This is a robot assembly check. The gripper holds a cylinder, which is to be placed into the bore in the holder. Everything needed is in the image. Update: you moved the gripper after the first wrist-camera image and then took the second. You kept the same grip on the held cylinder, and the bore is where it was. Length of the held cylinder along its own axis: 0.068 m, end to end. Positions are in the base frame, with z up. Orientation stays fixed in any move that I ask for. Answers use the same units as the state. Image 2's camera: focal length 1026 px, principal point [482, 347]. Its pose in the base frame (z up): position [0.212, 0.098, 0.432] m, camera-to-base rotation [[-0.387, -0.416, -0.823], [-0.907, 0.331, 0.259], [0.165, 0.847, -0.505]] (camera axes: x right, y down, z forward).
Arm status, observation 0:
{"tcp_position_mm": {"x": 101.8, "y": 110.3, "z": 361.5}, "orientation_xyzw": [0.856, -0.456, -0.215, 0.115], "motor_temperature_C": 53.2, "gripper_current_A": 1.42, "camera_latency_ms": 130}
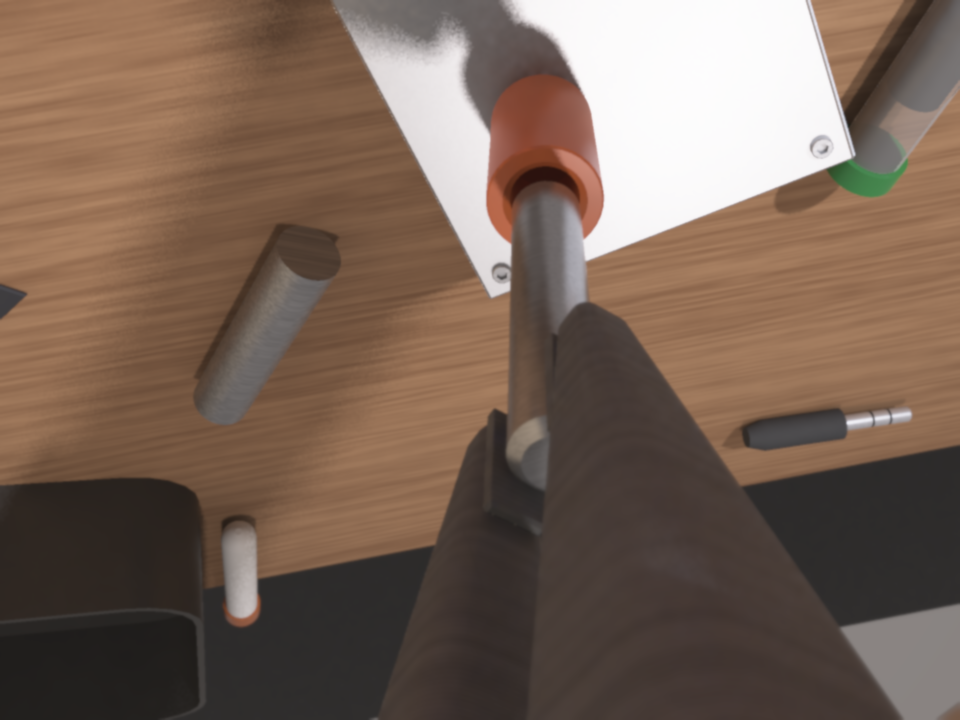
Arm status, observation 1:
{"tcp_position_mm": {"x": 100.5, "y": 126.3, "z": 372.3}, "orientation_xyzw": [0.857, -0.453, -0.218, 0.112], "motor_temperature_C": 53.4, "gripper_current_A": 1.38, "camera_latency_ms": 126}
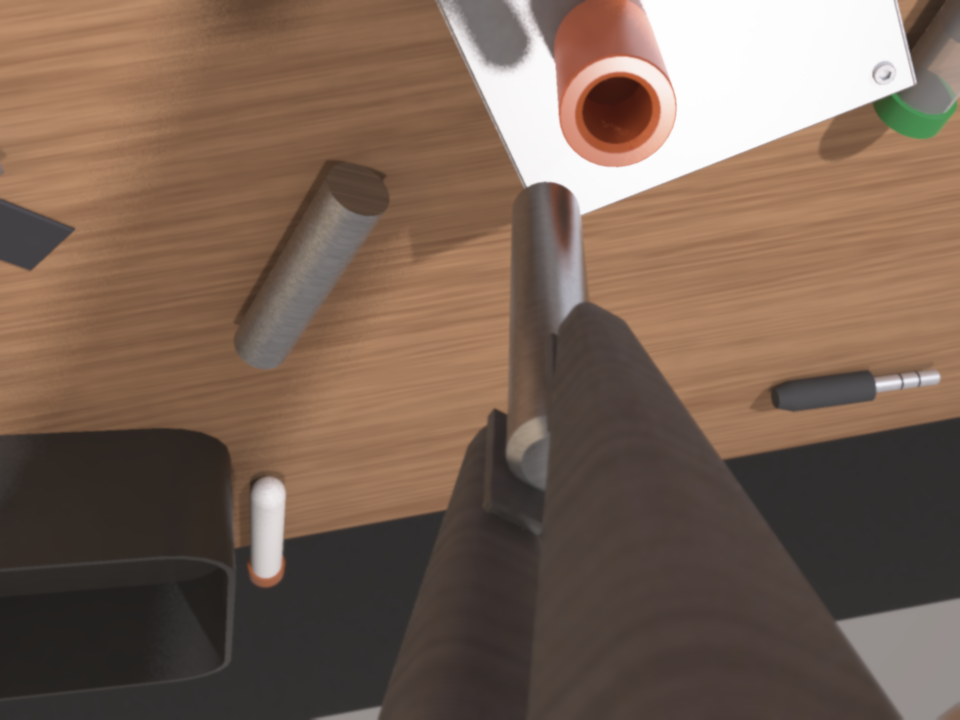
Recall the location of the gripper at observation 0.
{"x": 101.8, "y": 110.3, "z": 361.5}
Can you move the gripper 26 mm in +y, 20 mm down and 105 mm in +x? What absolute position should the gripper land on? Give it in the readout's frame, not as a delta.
{"x": 205.5, "y": 152.3, "z": 352.3}
